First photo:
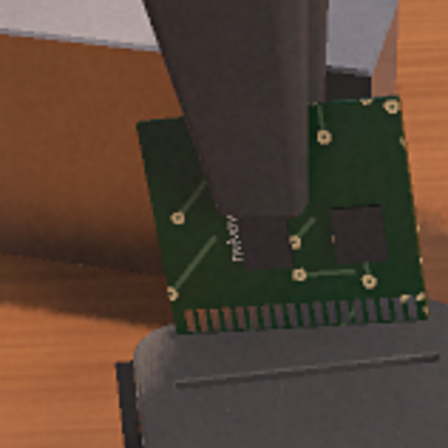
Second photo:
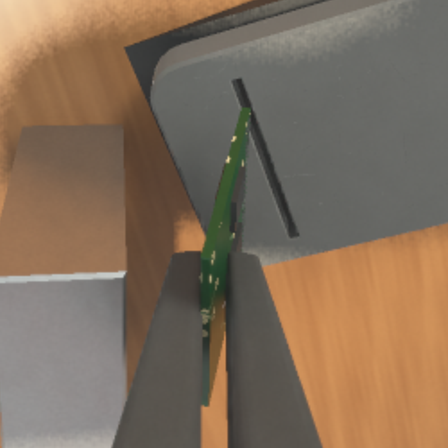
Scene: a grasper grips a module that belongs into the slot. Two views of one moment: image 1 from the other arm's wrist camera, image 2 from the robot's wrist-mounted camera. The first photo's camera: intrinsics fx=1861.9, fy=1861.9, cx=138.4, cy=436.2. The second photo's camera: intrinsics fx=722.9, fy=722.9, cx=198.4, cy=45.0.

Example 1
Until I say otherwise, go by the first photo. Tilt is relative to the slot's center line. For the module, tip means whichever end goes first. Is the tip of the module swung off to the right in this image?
Yes.
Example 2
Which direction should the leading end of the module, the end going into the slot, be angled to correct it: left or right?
left
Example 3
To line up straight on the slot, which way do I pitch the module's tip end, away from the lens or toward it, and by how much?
Away from the lens, 12.2°
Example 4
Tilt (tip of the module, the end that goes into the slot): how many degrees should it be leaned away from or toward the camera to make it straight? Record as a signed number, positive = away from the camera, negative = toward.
12.2°
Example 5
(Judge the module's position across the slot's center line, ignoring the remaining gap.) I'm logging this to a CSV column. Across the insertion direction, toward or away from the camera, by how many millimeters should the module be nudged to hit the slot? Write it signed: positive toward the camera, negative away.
5.0
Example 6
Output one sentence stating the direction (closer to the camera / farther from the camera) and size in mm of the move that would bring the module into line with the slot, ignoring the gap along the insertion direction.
Move it 5.0 mm closer to the camera.
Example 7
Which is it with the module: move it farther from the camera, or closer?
Move it closer to the camera, 5.0 mm.
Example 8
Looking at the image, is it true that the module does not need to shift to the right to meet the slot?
No
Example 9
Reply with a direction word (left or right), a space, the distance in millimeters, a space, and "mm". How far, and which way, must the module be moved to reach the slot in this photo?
right 0.7 mm
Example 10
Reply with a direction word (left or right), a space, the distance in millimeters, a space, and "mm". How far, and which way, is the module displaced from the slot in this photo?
left 0.7 mm
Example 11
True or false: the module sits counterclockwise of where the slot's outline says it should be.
False.
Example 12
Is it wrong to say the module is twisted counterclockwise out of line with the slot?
Yes
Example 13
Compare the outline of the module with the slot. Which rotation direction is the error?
Clockwise
